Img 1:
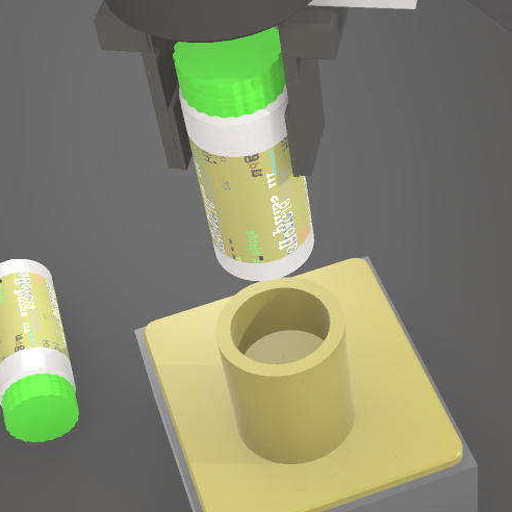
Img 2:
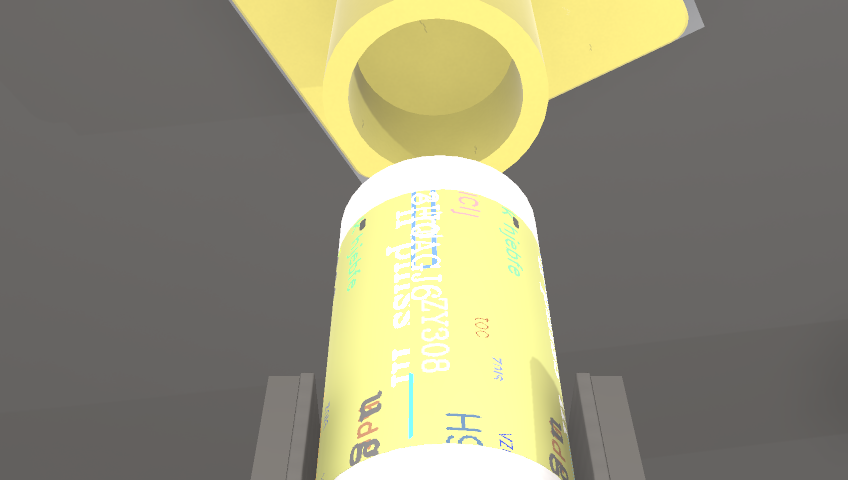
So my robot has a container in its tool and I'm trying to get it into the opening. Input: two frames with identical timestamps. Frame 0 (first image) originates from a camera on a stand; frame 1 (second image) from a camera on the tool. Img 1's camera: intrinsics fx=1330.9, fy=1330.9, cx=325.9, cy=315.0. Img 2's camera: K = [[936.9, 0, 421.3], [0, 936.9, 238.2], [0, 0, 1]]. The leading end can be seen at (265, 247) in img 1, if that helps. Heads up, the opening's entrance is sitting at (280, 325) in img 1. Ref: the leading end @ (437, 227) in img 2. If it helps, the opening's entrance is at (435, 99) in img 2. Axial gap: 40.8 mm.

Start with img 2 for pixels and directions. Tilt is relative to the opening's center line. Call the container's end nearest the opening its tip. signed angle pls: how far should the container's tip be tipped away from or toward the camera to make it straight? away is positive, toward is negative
+2°
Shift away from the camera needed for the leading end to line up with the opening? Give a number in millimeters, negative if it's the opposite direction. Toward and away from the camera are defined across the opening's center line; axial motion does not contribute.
-1.2
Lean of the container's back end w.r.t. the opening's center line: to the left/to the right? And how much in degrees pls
0°
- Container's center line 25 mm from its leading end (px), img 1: (255, 193)
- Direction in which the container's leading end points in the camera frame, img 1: [0.09, 0.62, 0.78]
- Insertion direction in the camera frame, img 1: [0.09, 0.65, 0.75]
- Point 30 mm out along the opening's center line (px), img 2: (437, 185)
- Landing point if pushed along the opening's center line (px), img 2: (435, 105)
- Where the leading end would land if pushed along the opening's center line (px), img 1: (279, 327)
